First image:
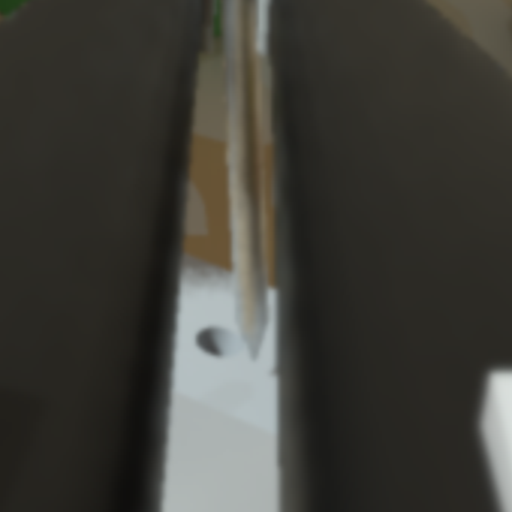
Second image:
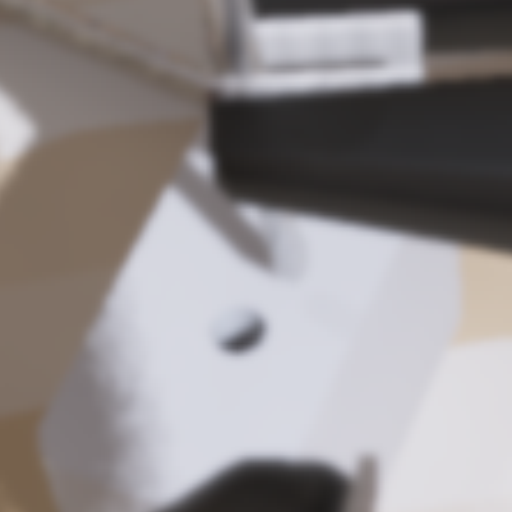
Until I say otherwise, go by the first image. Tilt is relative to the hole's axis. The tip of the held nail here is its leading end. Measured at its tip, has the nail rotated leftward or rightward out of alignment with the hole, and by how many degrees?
Rightward, 12°

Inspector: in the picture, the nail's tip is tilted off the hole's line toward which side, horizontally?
Right

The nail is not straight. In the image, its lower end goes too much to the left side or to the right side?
right

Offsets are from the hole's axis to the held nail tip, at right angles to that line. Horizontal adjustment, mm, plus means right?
-3.5 mm

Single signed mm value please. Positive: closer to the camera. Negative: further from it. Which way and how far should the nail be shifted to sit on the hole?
-4.6

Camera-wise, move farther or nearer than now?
Farther
